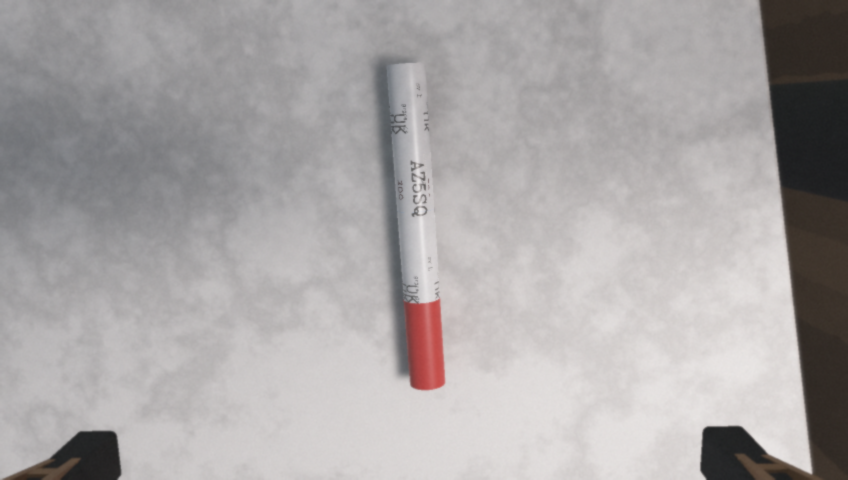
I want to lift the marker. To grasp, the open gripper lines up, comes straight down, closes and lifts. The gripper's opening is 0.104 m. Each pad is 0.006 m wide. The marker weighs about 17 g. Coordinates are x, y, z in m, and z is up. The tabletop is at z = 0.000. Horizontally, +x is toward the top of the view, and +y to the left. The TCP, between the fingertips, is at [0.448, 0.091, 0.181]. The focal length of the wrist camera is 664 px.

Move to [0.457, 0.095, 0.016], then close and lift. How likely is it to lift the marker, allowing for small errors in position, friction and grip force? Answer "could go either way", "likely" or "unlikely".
unlikely

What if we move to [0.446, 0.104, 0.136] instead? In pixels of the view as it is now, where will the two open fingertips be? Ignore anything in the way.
[151, 366] and [571, 362]

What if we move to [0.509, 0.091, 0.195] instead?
[36, 110] and [774, 95]

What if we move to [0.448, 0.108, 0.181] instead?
[27, 452] and [603, 448]

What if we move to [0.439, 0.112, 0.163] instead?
[65, 446] and [558, 442]

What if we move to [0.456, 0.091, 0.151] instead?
[177, 352] and [645, 347]
